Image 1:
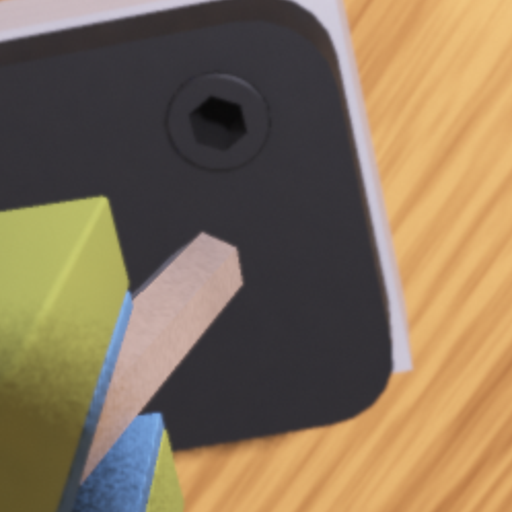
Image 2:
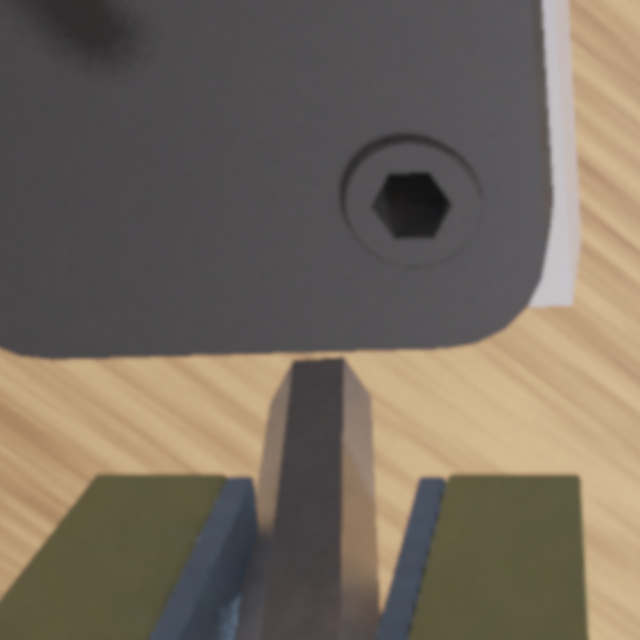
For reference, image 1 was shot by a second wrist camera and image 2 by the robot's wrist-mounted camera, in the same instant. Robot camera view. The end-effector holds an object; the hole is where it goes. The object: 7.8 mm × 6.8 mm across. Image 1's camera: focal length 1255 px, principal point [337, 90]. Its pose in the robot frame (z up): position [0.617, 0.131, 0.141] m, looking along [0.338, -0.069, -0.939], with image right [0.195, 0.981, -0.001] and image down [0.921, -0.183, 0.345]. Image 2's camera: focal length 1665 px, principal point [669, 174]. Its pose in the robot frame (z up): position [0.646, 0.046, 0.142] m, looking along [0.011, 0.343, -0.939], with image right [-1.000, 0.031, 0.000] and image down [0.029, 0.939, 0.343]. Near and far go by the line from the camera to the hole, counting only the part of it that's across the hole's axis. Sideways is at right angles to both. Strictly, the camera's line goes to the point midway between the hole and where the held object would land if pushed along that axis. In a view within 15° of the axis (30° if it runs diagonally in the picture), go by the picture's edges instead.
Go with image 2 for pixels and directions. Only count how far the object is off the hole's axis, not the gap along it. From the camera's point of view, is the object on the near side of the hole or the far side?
The far side.
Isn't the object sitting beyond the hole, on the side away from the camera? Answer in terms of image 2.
Yes
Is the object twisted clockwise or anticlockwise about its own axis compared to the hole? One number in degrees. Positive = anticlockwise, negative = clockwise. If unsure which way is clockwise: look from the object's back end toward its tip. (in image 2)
-1.8
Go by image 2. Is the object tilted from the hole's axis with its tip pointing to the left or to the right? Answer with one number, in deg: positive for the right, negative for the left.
-5.9
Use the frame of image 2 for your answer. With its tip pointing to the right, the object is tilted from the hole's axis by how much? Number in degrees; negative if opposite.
-5.9
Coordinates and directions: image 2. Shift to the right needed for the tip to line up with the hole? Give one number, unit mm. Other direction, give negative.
1
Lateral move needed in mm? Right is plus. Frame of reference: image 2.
1 mm
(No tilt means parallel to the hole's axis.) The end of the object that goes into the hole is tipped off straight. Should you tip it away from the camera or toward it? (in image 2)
toward
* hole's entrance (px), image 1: [218, 123]
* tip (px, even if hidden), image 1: [209, 267]
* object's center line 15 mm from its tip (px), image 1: [161, 319]
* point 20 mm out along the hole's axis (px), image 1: [202, 187]
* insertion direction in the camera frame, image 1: [0.00, -0.35, 0.94]
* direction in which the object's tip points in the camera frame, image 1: [0.20, -0.19, 0.96]
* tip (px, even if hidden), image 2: [320, 398]
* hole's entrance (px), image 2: [411, 205]
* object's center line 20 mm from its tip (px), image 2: [315, 489]
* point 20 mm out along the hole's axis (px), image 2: [378, 288]
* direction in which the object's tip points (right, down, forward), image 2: [-0.19, -0.17, 0.97]
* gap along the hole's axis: 36 mm
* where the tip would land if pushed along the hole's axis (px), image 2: [393, 225]
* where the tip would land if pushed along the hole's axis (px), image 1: [236, 135]
